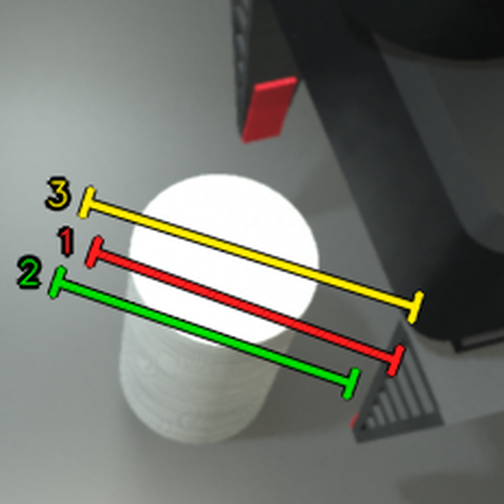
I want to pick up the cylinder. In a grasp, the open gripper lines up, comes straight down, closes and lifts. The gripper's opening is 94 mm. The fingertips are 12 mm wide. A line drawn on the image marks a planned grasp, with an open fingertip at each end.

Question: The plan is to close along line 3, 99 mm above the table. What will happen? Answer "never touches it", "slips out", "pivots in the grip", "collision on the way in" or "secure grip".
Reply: never touches it
